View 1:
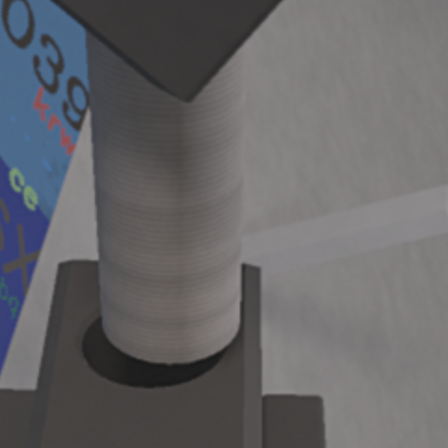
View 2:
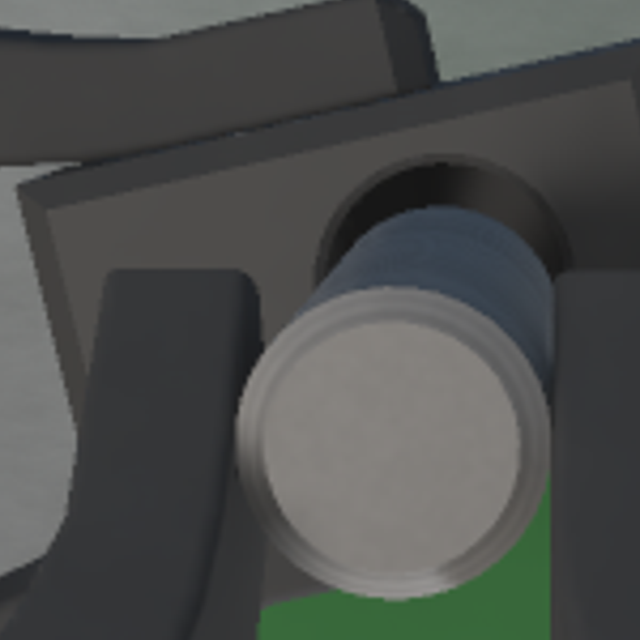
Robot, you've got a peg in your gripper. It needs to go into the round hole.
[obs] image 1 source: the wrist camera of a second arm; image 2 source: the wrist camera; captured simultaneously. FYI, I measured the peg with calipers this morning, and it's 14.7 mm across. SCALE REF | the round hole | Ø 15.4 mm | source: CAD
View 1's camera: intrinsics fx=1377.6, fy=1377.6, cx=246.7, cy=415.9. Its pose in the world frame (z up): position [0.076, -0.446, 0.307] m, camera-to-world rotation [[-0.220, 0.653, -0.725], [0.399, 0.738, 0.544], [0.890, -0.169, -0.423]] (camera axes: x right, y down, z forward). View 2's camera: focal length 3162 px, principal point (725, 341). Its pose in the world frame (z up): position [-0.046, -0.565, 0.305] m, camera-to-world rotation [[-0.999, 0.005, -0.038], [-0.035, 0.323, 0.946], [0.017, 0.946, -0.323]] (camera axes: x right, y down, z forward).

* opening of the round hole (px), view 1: (151, 338)
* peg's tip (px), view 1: (171, 330)
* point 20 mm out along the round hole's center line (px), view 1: (147, 180)
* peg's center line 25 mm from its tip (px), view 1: (167, 125)
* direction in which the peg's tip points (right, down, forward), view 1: [-0.02, 0.74, 0.67]
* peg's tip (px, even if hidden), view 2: (442, 320)
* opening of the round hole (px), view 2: (445, 283)
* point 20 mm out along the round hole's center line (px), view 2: (430, 316)
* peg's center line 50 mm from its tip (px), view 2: (398, 433)
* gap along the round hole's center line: 1.7 mm
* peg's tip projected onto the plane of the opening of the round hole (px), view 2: (443, 318)
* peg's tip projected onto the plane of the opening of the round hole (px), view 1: (171, 342)
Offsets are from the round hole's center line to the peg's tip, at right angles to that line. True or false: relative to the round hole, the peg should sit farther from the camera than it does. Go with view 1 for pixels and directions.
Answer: True
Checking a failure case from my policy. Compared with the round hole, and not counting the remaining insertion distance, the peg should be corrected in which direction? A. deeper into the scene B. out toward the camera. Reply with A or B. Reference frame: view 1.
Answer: A
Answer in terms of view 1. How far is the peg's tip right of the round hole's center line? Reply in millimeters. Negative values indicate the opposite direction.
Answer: +2.1
